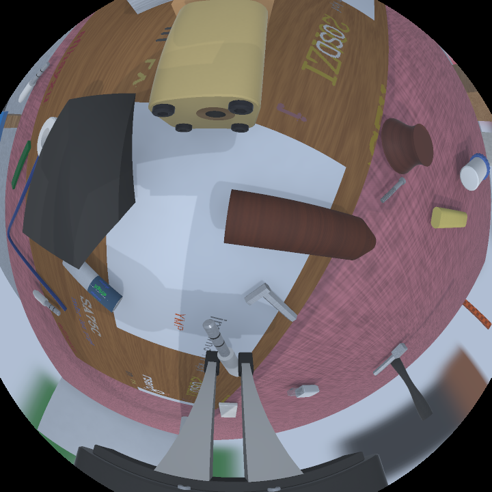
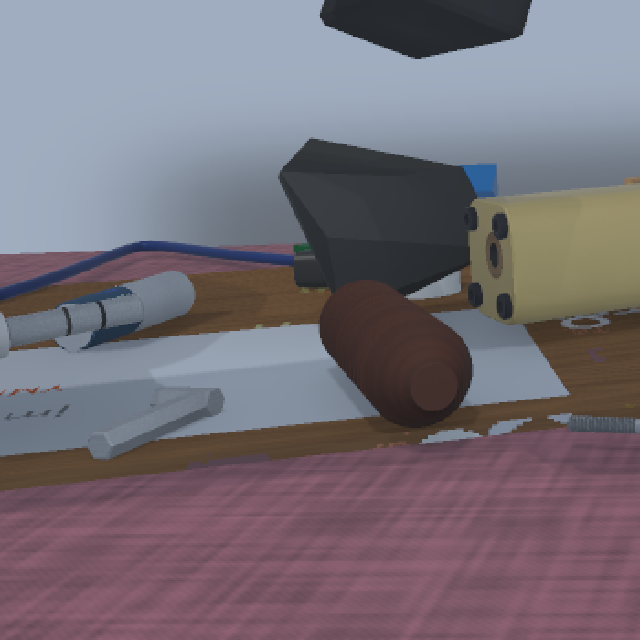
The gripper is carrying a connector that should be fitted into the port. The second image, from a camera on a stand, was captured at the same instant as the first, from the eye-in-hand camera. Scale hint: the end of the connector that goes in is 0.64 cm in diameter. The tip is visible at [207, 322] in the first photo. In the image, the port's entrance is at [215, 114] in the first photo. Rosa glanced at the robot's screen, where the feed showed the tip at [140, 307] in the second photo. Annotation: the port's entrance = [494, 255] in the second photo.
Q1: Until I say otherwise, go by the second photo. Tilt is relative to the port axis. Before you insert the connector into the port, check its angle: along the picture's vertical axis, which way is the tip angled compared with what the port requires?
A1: Up
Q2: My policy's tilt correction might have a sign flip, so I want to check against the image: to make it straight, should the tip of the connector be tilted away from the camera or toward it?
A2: The tip should be tilted toward the camera.
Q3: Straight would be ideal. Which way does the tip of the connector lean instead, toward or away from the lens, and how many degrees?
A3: Away from the lens, 16°
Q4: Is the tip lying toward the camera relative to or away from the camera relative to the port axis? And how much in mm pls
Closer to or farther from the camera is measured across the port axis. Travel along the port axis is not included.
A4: away, 2 mm
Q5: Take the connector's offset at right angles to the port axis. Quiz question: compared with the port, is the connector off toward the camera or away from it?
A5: Away from it
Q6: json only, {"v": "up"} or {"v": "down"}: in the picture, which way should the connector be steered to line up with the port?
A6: {"v": "up"}
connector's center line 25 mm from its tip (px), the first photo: [222, 349]
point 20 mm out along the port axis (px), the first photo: [210, 173]
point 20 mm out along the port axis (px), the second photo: [419, 264]
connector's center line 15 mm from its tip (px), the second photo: [73, 320]
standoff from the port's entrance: 86 mm
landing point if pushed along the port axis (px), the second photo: [492, 264]
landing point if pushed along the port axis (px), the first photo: [210, 116]
